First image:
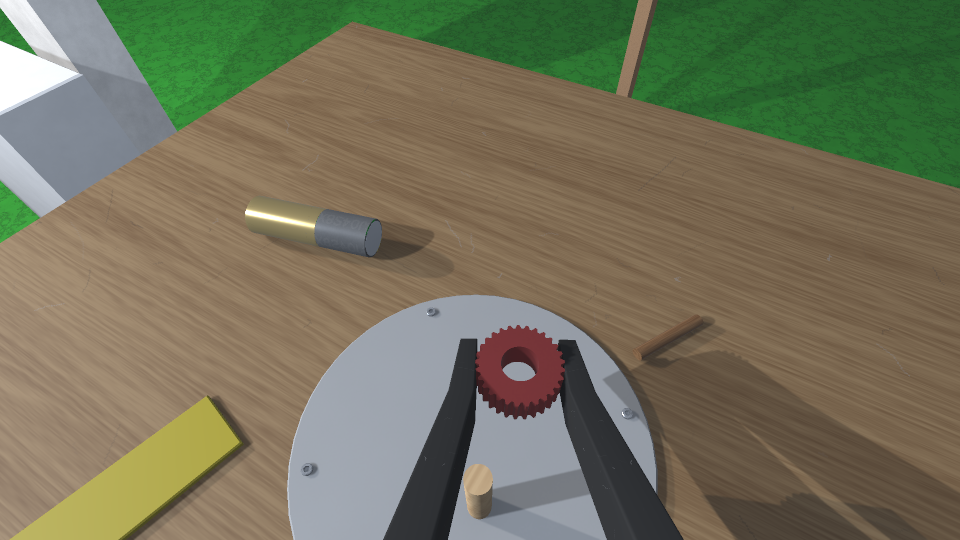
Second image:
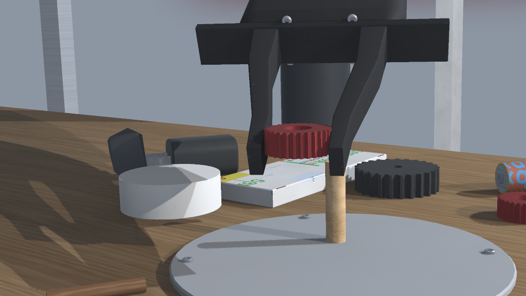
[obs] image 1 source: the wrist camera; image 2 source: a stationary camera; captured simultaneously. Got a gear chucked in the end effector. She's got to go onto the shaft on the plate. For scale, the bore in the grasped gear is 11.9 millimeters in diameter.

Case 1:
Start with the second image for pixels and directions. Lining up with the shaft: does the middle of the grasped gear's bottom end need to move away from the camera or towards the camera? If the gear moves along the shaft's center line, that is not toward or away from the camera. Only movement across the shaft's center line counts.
away

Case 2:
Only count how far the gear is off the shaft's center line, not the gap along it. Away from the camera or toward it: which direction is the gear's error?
Toward the camera.

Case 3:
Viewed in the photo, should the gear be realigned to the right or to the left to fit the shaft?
Right

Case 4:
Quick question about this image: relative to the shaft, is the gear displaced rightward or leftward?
It's displaced leftward.
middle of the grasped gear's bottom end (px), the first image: (518, 378)
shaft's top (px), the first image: (478, 479)
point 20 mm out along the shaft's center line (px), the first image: (476, 460)
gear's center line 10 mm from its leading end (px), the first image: (519, 364)
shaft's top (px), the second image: (335, 161)
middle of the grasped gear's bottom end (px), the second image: (298, 152)
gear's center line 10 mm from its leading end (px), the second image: (297, 129)
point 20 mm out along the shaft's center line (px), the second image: (334, 117)
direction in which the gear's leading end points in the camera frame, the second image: [0.03, 0.98, 0.18]
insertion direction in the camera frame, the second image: [0.03, 0.98, 0.18]
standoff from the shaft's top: 9 mm
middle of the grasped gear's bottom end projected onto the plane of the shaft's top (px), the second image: (298, 174)
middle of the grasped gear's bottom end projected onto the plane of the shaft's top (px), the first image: (516, 389)
